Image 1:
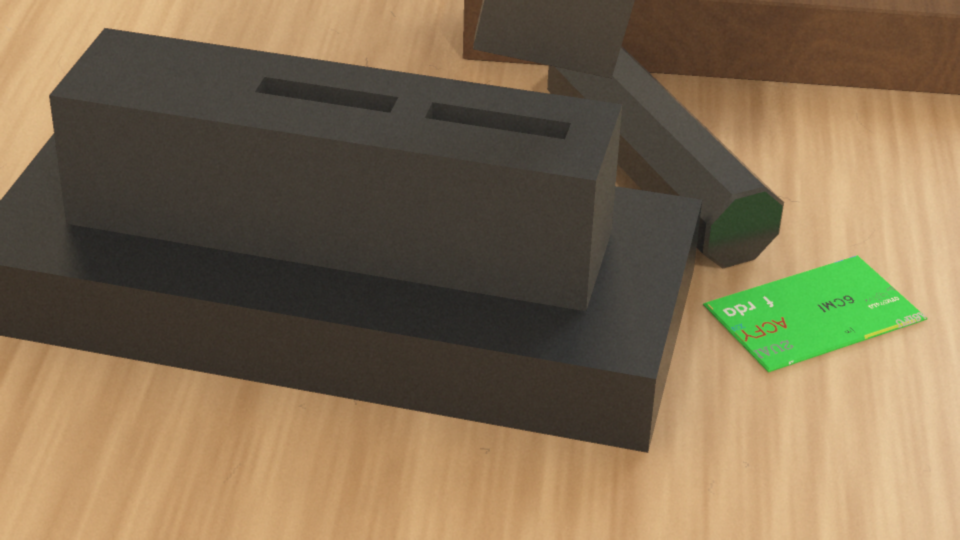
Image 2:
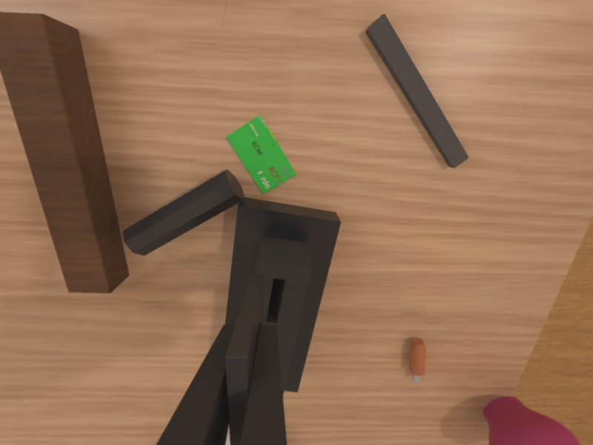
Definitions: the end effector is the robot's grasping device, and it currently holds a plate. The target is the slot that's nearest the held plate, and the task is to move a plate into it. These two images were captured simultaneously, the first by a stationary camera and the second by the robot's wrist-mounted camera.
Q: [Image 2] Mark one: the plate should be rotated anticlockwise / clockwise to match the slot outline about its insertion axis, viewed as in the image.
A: clockwise

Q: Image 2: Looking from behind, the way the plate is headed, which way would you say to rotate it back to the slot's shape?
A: Clockwise.

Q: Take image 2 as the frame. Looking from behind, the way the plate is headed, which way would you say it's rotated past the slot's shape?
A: Counterclockwise.

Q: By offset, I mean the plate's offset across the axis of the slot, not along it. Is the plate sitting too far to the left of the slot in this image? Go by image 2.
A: Yes

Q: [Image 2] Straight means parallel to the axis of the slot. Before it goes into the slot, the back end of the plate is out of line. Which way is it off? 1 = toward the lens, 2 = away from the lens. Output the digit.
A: 1

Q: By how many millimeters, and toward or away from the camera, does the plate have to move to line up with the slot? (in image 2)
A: 6.3 mm away from the camera.

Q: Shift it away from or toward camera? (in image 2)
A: Away
